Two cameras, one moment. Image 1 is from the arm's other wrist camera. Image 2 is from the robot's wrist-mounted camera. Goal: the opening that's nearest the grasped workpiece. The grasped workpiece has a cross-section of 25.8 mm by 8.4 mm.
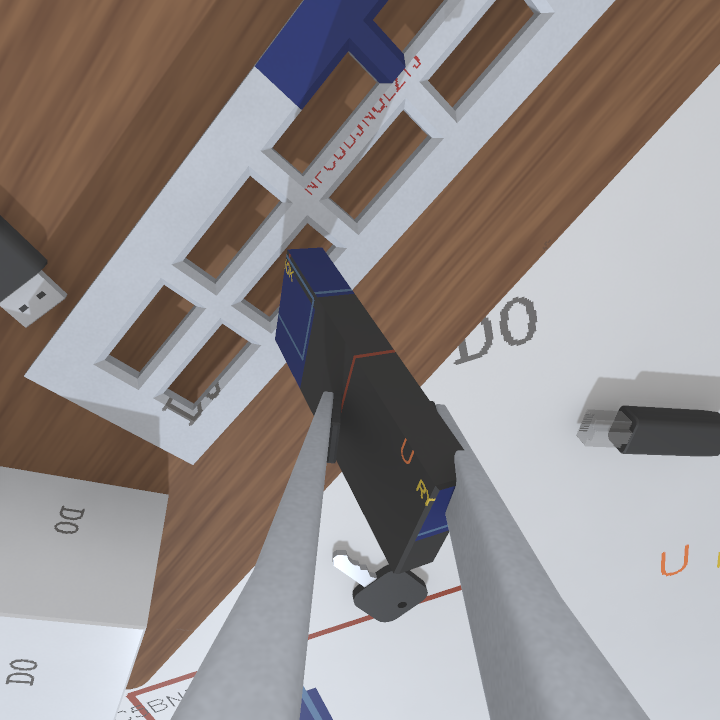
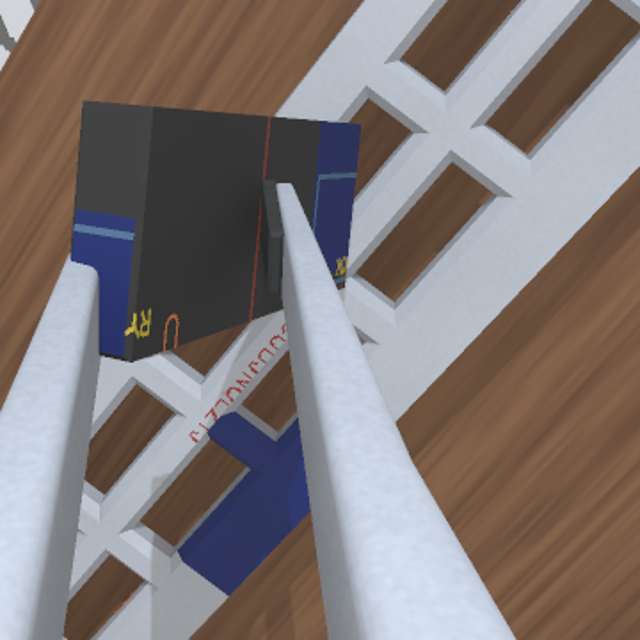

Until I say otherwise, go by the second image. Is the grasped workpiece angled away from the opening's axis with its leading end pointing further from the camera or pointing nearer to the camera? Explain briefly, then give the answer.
Leading end at (329, 203)
50 mm back along its center line: (180, 221)
If it were straight, that would be at (299, 335)
The difference has a component of 73.6 px nearer to the camera
At about 8.12 px/mm, that's 73.6 / 8.12 = 9.1 mm
Its back end leans asin(9.1 / 50) = 10° that way, so its leading end points further from the camera
So: further
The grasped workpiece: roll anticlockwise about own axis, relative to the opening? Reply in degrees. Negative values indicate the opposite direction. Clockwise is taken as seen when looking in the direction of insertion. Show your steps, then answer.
Across its leading end, its midline runs from (321, 279) to (336, 126)
Matched to the opening, that would run from (282, 259) to (378, 144)
So it's rolled about 35° anticlockwise
So: +35
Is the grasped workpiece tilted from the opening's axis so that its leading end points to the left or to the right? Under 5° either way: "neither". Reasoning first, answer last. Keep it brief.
Leading end at (329, 203)
50 mm back along its center line: (180, 221)
If it were straight, that would be at (299, 335)
The difference has a component of 141.1 px to the left
At about 8.78 px/mm, that's 141.1 / 8.78 = 16.1 mm
Its back end leans asin(16.1 / 50) = 19° that way, so its leading end points to the right
So: right
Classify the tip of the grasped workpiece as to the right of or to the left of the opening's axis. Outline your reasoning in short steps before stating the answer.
Leading end at (329, 203), opening at (340, 178)
Gap along the axis ≈ 12.4 mm
Pushed straight in, it lands at (333, 181)
Its miss has a component of 5.9 px to the left
Scale that way ≈ 5.94 px/mm
Offset = 5.9 / 5.94 = 1.0 mm
So: left
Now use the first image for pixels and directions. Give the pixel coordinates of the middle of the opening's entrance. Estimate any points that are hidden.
(288, 277)
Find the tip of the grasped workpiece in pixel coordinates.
(296, 294)
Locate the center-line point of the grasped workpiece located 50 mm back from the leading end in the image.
(391, 454)
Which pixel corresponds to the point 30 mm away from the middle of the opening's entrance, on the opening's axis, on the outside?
(297, 328)
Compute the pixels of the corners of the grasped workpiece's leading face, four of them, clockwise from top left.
(288, 250), (318, 248), (303, 332), (276, 335)
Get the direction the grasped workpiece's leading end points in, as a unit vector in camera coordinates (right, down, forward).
[-0.42, -0.66, 0.63]
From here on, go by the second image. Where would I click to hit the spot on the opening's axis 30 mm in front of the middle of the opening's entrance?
(328, 237)
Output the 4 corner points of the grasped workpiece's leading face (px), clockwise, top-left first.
(315, 124), (358, 128), (342, 282), (300, 275)
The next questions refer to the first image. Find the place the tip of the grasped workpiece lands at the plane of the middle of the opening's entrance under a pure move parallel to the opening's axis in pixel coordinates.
(292, 275)
